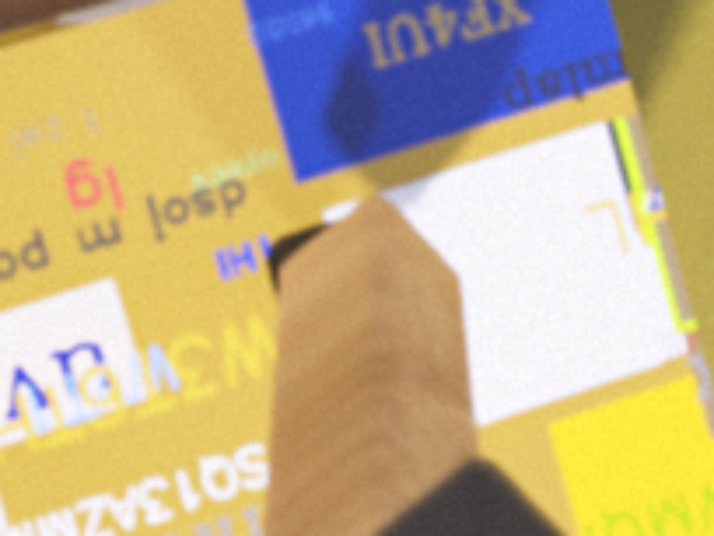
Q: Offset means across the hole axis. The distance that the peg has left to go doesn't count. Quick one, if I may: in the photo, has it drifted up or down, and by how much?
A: Up, 1.7 mm
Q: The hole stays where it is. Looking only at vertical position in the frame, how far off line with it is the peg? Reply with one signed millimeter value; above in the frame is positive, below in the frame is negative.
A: +1.7 mm
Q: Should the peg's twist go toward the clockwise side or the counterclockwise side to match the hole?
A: clockwise
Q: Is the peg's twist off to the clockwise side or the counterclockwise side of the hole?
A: counterclockwise
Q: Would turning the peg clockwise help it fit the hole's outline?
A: Yes.
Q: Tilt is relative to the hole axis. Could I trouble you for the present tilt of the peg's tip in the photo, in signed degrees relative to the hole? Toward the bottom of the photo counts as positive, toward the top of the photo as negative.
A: -16.8°
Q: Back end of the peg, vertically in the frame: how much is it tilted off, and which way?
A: 16.8°, down
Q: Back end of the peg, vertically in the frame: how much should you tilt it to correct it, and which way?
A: 16.8°, up
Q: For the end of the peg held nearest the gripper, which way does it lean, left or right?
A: left
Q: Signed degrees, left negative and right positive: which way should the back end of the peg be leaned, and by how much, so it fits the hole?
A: +12.5°
